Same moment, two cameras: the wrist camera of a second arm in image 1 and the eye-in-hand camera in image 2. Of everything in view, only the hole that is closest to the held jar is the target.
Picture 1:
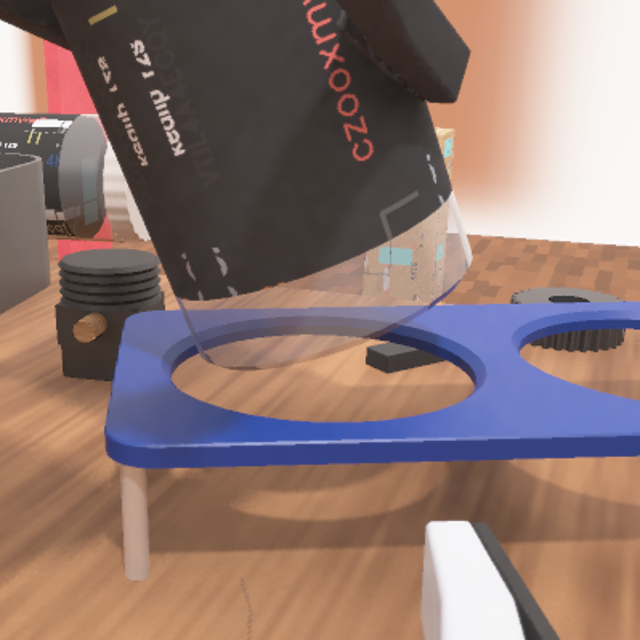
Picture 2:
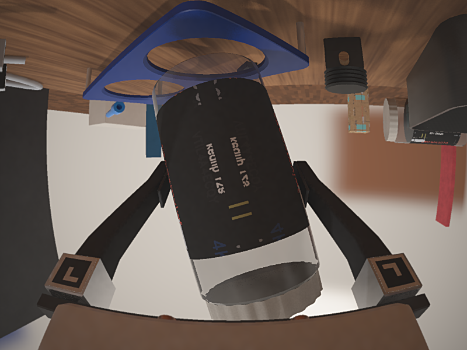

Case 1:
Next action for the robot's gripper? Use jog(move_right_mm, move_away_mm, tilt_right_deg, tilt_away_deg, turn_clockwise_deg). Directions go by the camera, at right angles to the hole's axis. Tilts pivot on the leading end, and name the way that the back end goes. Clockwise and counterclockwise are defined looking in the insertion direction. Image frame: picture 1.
jog(-2.3, -3.0, 21, 3, 0)
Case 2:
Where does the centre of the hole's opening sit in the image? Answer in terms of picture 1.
(321, 360)
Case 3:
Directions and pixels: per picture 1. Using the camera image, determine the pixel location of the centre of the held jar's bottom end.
(333, 306)
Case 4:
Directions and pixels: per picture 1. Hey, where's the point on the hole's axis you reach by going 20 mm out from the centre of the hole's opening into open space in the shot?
(324, 276)
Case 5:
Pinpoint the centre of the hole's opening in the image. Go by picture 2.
(205, 64)
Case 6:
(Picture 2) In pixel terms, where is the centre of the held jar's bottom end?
(205, 85)
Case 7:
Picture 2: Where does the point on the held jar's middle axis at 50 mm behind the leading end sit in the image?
(227, 162)
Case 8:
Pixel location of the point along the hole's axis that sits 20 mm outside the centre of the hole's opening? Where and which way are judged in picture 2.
(205, 95)
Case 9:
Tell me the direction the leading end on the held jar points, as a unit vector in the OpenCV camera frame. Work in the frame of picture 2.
[-0.27, -0.95, 0.15]
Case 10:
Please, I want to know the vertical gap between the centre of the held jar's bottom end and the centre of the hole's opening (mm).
12.3 mm
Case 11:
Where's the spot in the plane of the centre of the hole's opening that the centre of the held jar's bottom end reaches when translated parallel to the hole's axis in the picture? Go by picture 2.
(206, 66)
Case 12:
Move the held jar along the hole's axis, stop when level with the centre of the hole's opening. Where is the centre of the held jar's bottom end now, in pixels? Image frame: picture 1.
(331, 356)
